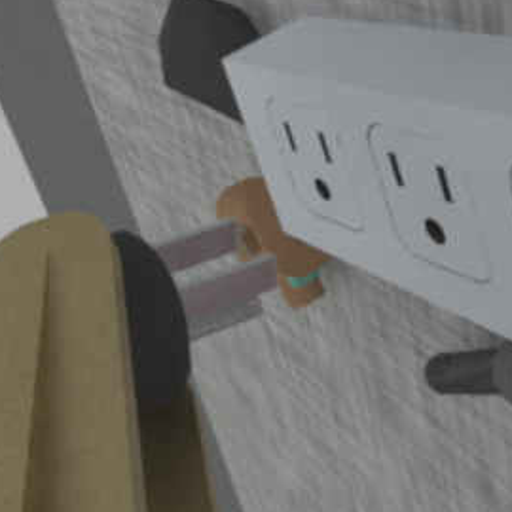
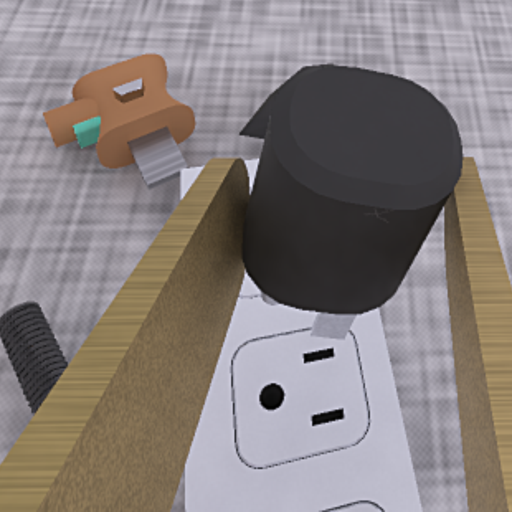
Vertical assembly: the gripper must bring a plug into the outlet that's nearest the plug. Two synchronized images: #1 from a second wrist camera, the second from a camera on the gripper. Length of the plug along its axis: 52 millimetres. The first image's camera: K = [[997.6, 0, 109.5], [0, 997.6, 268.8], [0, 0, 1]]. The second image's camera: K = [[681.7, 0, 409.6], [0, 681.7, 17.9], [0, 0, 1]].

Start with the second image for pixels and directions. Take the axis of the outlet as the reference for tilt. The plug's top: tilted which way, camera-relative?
Away from the camera.
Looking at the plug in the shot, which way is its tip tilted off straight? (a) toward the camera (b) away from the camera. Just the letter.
a
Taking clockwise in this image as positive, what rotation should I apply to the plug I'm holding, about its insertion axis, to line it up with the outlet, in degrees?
-14°
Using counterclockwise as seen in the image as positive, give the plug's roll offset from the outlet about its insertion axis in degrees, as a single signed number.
-14
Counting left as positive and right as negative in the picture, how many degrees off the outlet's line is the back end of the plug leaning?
-10°
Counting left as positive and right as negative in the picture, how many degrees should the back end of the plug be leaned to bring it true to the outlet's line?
10°
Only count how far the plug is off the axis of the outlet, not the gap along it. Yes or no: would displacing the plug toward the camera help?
Yes
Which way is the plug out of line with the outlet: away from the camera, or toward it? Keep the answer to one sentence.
It is out of line away from the camera.
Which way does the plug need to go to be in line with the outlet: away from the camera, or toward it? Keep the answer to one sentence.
It needs to go toward the camera.
